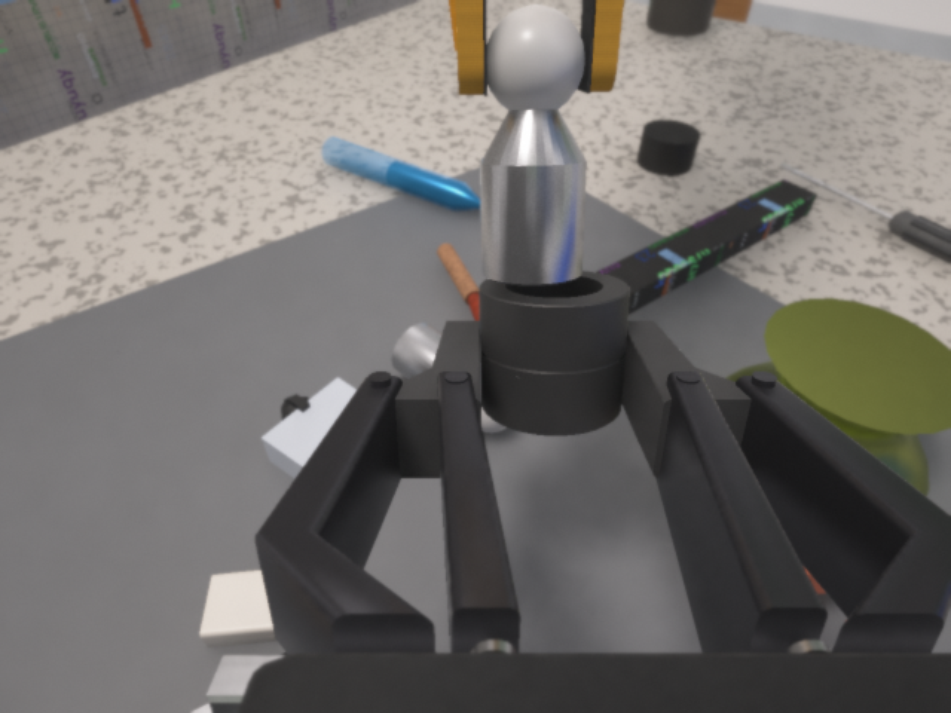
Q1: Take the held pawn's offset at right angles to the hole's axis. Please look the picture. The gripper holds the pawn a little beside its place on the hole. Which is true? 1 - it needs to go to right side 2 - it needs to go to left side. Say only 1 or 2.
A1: 1
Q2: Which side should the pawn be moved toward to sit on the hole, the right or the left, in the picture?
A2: right
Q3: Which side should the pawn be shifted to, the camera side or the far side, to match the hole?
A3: The far side, 4 mm.
